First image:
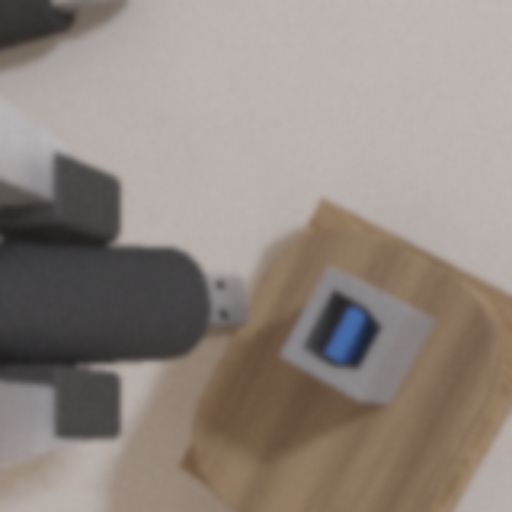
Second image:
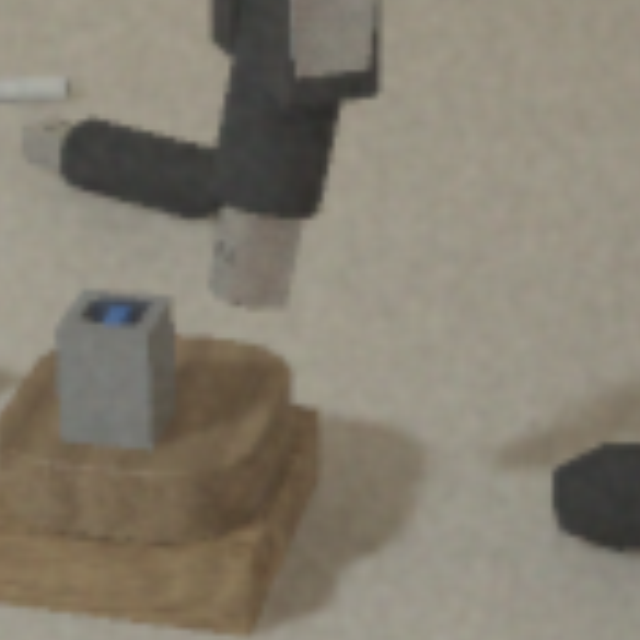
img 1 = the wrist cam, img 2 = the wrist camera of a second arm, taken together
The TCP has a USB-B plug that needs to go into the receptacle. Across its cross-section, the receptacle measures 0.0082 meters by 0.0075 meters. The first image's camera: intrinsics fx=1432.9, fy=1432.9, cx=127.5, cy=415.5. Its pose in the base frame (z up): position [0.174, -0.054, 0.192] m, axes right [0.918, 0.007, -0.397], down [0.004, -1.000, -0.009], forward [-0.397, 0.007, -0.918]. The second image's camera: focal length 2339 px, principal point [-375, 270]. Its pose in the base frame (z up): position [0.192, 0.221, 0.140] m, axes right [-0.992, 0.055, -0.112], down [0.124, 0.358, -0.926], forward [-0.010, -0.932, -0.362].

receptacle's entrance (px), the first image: [343, 333]
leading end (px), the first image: [222, 303]
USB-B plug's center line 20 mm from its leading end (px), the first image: [125, 304]
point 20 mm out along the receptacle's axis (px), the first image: [295, 322]
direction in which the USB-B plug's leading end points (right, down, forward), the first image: [0.59, -0.07, 0.80]
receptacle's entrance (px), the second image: [114, 311]
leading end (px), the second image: [244, 299]
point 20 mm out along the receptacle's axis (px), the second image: [108, 158]
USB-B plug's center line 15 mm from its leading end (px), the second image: [267, 180]
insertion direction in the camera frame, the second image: [0.11, 0.93, 0.36]
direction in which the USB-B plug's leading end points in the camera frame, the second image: [-0.11, 0.95, 0.28]
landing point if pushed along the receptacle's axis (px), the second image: [244, 307]
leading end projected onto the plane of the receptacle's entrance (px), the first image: [225, 304]
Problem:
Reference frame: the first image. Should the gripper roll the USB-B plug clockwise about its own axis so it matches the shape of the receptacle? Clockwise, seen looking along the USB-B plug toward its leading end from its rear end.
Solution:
yes
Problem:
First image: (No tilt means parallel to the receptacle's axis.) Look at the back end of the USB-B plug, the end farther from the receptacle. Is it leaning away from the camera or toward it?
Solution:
Away
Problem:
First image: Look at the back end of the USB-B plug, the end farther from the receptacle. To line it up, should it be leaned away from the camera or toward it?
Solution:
Toward it
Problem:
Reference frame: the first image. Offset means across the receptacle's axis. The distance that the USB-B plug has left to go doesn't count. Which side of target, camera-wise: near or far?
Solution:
Far.
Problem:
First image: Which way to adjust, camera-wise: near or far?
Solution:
Near.
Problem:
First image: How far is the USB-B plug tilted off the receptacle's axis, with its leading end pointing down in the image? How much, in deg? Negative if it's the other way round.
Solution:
-7.5
